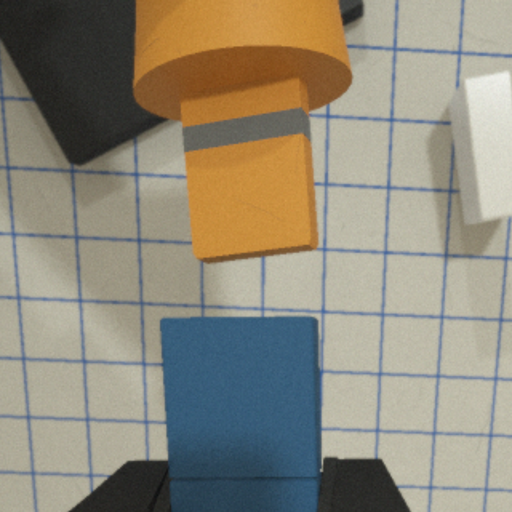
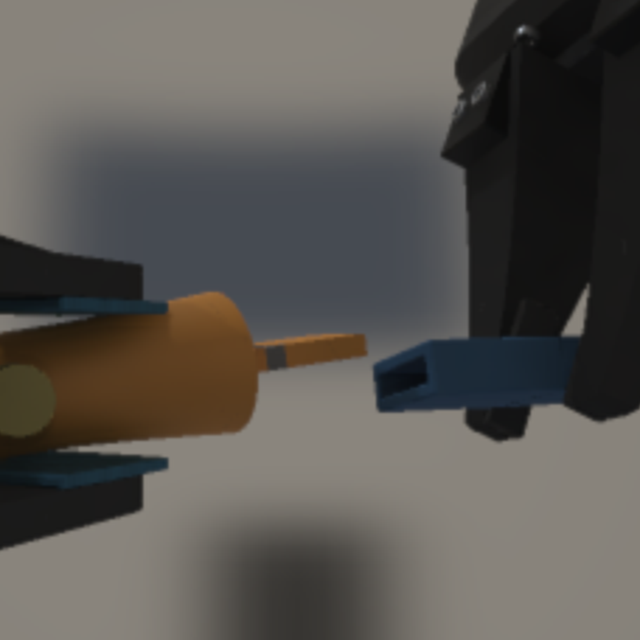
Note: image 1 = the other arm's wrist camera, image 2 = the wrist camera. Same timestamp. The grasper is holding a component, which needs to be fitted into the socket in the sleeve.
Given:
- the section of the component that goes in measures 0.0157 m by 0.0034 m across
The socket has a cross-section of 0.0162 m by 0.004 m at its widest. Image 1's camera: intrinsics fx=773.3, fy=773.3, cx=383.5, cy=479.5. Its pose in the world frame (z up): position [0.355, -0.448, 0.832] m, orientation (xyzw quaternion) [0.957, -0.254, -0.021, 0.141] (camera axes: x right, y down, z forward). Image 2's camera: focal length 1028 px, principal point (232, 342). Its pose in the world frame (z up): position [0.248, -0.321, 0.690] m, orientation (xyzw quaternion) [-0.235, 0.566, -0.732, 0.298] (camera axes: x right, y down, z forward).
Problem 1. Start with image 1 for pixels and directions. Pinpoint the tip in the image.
(256, 254)
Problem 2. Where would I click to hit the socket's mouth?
(241, 317)
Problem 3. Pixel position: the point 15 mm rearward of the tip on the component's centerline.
(246, 133)
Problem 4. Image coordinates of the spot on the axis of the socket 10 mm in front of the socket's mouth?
(238, 241)
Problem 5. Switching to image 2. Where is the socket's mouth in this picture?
(401, 378)
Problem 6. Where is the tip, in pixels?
(342, 344)
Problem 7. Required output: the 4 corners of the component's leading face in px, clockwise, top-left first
(319, 334), (364, 333), (367, 355), (321, 354)
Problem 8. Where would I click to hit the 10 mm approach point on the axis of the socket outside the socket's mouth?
(340, 380)
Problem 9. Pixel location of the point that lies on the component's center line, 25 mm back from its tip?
(190, 366)
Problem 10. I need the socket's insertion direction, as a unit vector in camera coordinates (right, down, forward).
[0.96, -0.02, 0.29]
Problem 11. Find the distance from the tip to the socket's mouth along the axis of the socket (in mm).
7.6 mm
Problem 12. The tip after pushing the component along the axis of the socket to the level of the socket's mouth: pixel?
(387, 343)
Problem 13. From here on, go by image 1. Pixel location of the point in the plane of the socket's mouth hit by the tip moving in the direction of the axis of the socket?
(258, 315)
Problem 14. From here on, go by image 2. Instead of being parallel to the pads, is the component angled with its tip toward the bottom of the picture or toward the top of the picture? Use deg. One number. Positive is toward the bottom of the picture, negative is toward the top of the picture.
-7
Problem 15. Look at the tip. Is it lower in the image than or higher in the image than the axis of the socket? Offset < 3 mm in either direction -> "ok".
Higher
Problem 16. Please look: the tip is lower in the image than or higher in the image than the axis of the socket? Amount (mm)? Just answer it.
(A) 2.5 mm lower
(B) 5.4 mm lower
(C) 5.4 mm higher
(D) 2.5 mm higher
C
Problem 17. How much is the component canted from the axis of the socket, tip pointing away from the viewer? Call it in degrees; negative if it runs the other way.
5
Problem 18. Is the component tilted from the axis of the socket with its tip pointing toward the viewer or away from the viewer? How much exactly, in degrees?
Away, 5°
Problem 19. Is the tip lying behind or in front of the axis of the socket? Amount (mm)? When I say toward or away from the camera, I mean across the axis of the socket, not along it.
Behind, 4.3 mm
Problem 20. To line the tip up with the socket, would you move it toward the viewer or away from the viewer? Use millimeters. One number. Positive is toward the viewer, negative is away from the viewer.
4.3
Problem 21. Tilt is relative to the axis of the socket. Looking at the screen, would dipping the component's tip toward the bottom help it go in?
Yes
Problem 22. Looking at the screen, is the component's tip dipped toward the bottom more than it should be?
No
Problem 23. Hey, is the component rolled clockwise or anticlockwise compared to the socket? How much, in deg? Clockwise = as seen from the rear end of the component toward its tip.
Clockwise, 11°
